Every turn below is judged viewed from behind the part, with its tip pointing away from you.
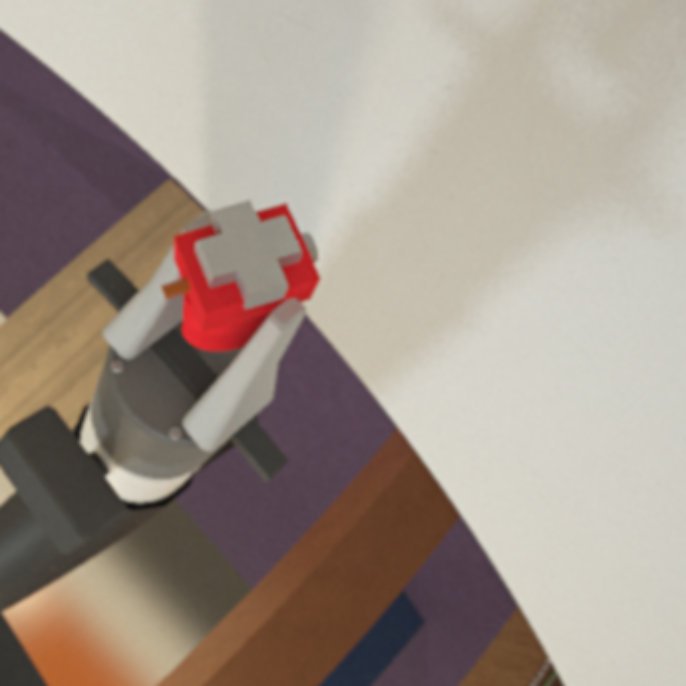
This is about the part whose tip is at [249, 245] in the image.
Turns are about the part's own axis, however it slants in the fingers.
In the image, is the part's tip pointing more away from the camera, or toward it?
Toward

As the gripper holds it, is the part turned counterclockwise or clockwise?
Counterclockwise
